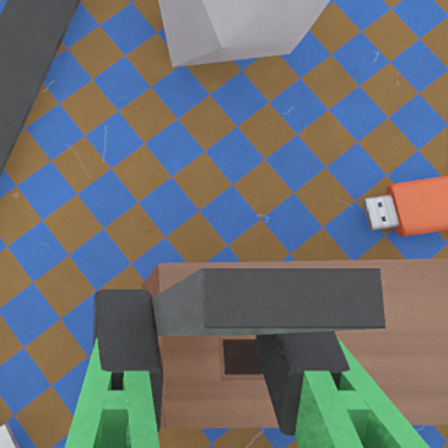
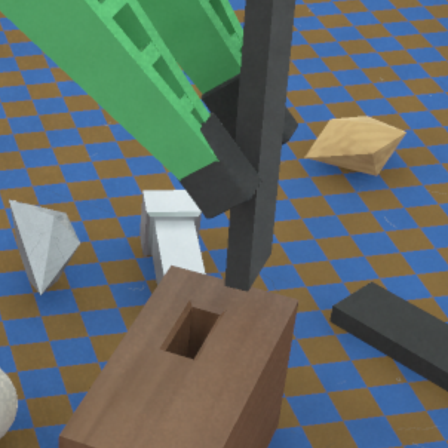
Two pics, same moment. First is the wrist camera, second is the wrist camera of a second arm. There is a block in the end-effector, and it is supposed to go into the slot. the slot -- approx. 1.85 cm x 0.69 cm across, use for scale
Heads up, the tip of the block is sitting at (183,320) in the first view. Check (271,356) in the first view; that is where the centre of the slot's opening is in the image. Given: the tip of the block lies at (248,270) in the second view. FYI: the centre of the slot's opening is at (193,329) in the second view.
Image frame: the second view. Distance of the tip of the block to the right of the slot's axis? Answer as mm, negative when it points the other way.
10.9

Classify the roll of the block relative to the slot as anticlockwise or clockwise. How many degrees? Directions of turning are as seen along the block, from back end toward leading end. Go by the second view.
Clockwise, 1°

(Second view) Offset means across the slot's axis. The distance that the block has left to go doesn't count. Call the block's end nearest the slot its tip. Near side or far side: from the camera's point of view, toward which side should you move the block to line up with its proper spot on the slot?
Near side

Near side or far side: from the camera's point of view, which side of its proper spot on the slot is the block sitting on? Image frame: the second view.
Far side

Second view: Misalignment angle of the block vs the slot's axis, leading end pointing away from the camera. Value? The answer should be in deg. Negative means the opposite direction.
-1

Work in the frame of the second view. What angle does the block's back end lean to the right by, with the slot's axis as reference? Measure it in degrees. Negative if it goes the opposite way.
-2

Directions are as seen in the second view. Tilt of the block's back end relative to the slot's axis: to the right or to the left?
Left

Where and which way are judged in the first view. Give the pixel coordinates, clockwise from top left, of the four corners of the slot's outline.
(223,339), (315,337), (319,373), (225,374)

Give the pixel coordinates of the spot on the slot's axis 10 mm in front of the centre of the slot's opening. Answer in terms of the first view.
(283,354)

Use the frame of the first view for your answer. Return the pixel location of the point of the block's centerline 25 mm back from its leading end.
(202,316)

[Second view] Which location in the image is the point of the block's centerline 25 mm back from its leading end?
(256,179)

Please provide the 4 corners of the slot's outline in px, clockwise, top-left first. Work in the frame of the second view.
(192,303), (220,311), (194,356), (165,347)

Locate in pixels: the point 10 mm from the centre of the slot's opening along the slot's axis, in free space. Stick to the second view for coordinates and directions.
(197,294)

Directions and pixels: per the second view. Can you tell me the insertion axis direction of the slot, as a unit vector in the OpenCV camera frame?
[0.02, 0.81, 0.59]

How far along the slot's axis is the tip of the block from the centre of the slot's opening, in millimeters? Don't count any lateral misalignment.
7.2 mm

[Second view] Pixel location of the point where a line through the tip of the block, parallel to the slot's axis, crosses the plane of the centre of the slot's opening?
(245,294)

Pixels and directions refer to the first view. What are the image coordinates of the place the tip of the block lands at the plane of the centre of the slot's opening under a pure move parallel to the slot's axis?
(179,323)
